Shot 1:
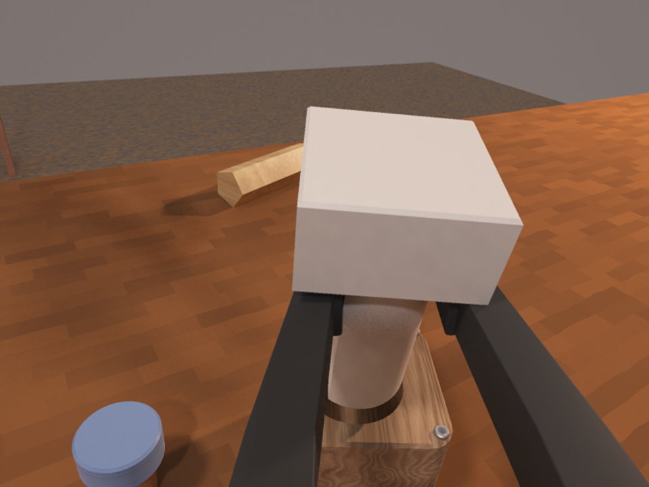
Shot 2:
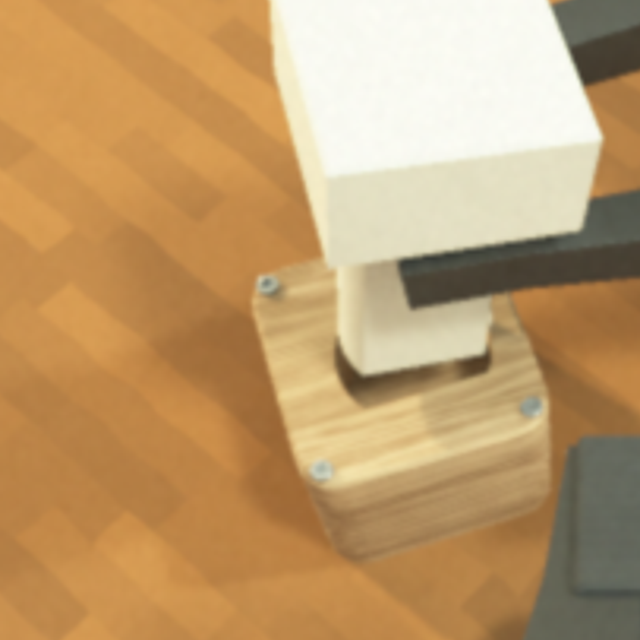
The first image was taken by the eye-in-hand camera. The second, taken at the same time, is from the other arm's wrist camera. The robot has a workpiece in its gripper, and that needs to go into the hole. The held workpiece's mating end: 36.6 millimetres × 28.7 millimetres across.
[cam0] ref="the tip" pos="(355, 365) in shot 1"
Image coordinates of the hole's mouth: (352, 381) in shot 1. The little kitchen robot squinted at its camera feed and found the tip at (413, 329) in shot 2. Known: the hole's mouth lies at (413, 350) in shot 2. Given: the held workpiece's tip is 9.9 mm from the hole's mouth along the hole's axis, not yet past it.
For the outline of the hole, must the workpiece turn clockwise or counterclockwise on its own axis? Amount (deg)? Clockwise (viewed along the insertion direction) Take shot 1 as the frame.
2.1 degrees counterclockwise

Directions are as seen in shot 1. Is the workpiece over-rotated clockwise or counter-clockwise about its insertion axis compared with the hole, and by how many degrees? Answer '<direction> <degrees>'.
clockwise 2.1

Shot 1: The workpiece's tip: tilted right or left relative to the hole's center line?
Left

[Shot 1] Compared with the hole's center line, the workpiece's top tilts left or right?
Right

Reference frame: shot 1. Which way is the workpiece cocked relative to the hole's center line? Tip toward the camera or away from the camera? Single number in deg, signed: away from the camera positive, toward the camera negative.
8.3

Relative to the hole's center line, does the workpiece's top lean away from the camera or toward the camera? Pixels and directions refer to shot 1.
Toward

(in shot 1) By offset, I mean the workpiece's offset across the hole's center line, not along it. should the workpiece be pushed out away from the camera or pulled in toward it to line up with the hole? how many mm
pushed out away from the camera, 1.2 mm

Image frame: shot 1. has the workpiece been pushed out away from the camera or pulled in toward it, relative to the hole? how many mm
pulled in toward the camera, 1.2 mm

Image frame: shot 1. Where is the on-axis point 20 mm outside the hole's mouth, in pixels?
(358, 344)

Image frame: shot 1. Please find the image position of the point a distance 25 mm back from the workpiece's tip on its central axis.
(364, 323)

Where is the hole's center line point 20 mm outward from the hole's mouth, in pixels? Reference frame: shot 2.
(404, 308)

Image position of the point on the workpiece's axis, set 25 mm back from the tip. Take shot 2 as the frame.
(418, 268)

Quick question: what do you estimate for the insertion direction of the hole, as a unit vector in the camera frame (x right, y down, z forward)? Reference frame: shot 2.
[-0.02, 0.43, 0.90]

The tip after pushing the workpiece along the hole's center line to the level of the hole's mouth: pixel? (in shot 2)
(418, 349)

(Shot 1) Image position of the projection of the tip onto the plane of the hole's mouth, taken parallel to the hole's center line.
(352, 383)
